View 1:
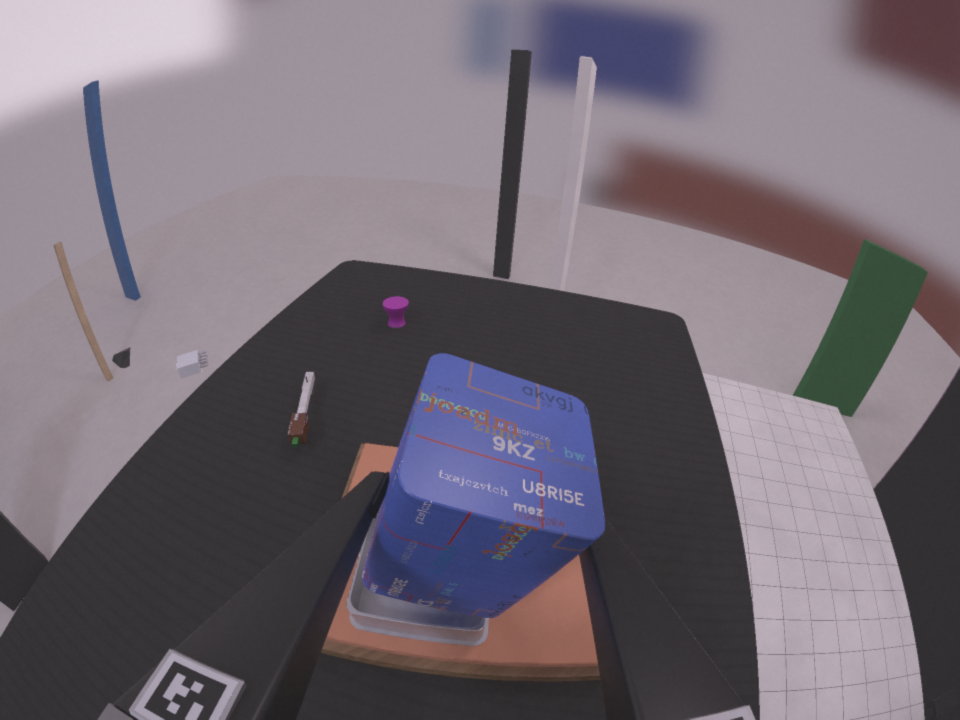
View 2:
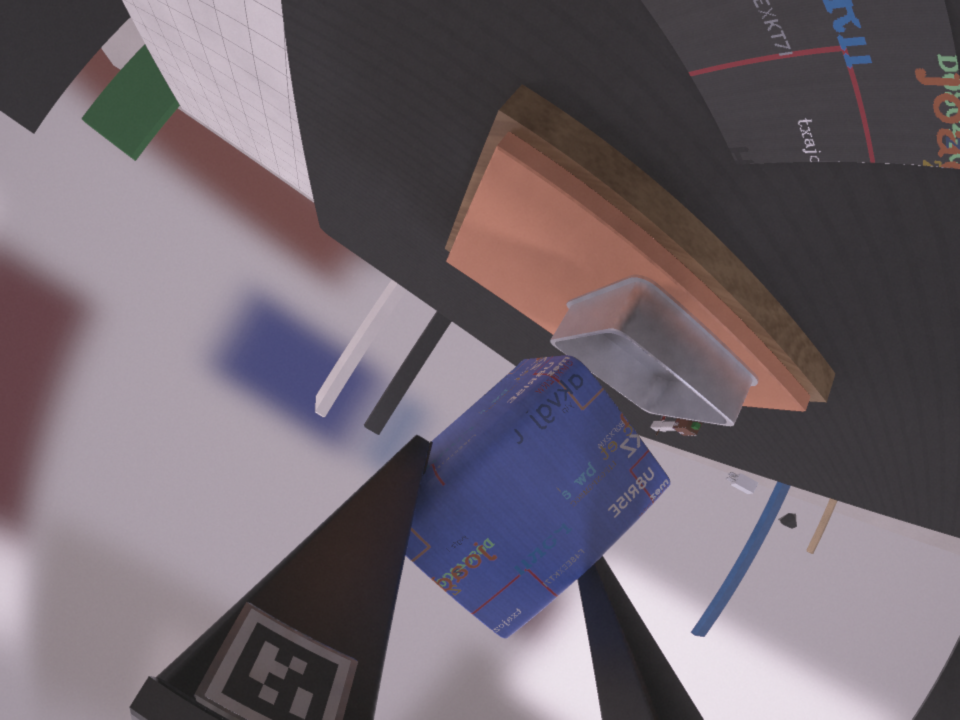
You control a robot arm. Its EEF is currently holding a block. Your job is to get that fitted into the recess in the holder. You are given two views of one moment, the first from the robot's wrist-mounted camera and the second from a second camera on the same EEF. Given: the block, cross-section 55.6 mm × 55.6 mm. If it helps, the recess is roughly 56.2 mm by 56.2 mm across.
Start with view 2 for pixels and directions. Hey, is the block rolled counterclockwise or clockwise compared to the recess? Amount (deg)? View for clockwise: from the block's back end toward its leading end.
0.0 degrees

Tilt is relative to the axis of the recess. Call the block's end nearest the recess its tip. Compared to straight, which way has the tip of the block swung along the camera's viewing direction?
Away from the camera

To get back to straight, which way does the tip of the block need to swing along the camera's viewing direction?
Toward the camera

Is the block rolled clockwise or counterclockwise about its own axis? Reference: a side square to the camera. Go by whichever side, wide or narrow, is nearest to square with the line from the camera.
clockwise

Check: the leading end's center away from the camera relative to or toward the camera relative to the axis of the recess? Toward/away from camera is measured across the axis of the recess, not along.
toward
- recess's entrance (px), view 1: [423, 563]
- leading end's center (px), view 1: [441, 544]
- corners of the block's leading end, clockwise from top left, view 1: [389, 472], [508, 505], [503, 620], [358, 588]
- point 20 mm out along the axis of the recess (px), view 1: [420, 542]
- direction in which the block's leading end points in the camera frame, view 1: [-0.35, 0.74, 0.57]
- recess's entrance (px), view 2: [636, 380]
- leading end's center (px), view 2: [591, 417]
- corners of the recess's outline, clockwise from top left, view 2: [550, 342], [617, 330], [733, 426], [647, 412]
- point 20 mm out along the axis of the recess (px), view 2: [609, 428]
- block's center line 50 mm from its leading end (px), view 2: [485, 516]
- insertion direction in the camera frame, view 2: [0.53, -0.84, 0.13]
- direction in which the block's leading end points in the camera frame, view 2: [0.74, -0.65, 0.17]
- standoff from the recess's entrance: 20 mm
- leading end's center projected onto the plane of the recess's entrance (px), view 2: [619, 368]
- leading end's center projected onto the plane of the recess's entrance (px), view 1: [442, 565]
